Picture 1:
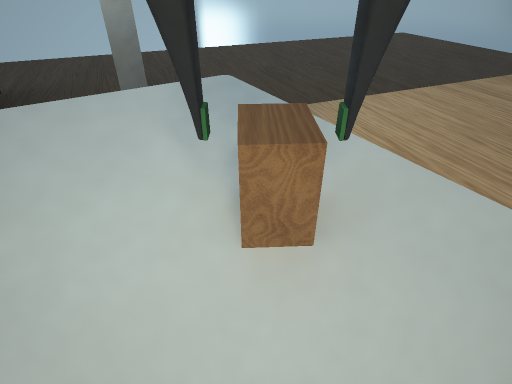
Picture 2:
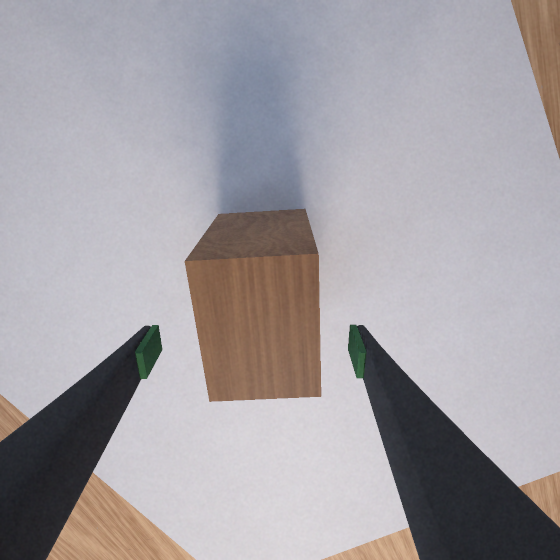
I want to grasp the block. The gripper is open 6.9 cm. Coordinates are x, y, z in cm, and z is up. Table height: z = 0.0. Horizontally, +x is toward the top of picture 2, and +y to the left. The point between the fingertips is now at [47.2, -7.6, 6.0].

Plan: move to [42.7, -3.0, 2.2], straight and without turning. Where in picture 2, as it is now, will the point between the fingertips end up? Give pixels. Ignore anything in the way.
[171, 372]

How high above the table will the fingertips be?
2.2 cm

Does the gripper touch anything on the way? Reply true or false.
true
